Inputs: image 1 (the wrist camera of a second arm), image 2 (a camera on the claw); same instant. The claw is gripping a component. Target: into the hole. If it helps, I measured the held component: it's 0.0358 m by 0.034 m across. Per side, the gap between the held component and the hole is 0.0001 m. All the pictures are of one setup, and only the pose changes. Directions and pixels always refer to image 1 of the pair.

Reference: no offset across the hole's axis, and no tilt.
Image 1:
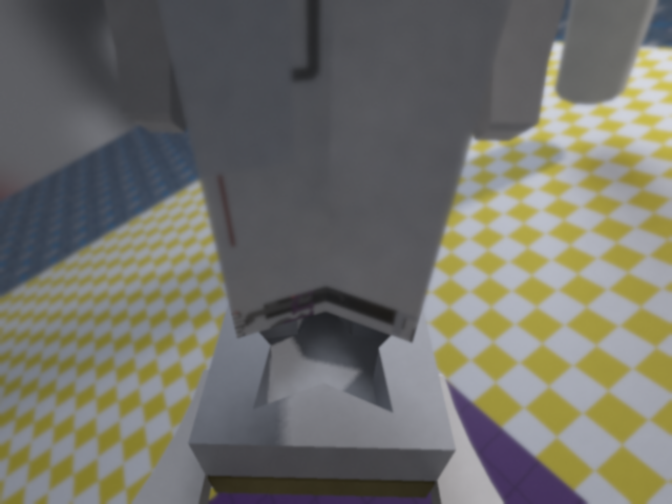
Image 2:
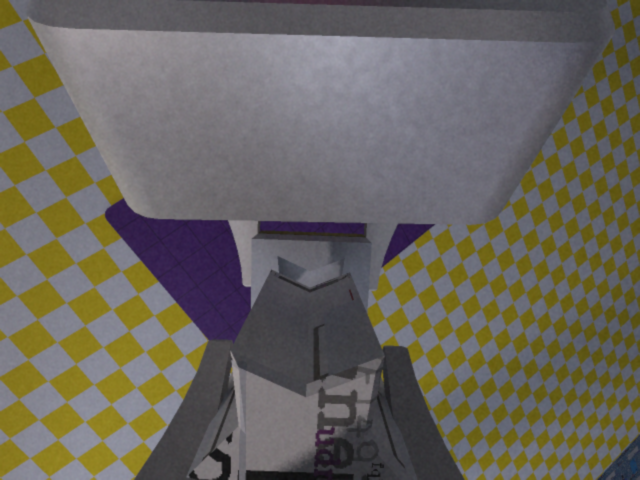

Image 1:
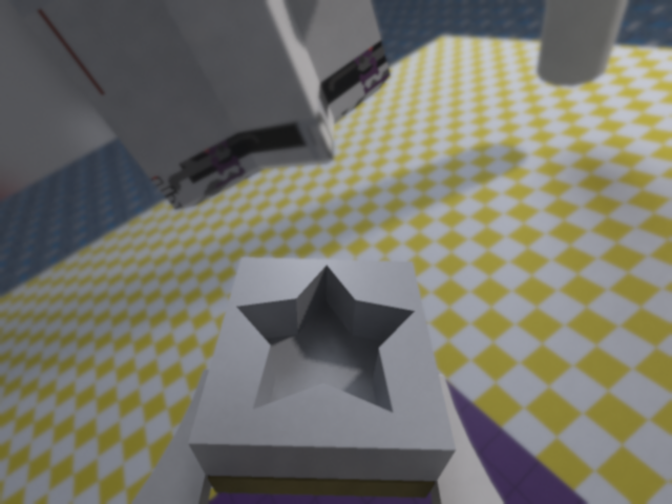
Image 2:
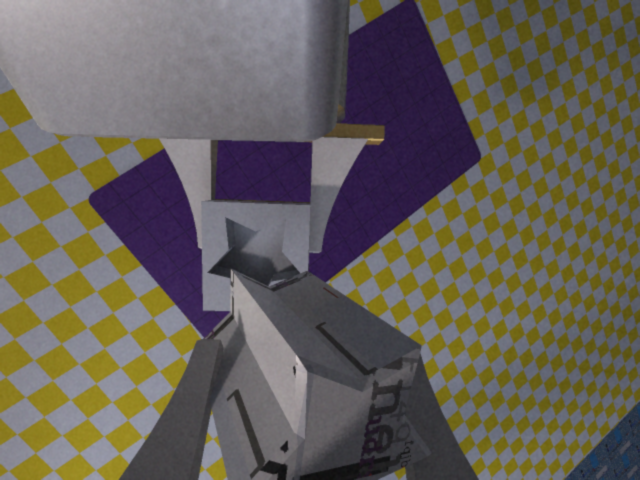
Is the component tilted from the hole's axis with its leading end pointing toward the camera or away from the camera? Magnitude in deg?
3° toward

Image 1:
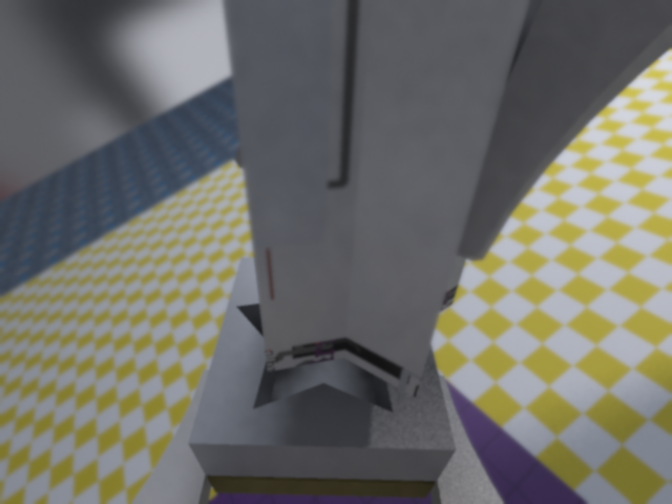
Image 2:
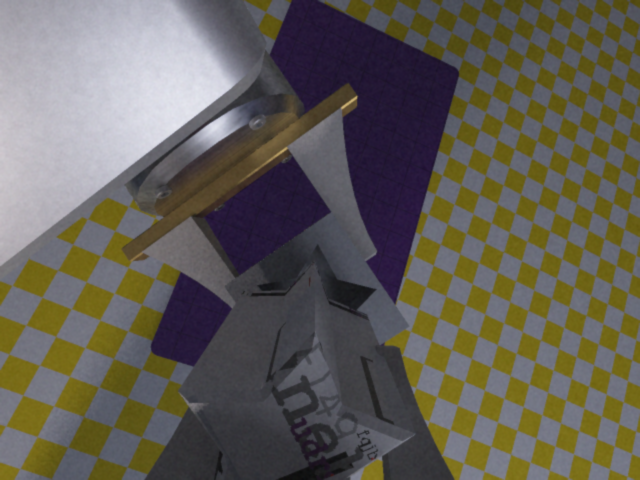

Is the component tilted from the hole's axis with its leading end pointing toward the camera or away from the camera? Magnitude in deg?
5° toward
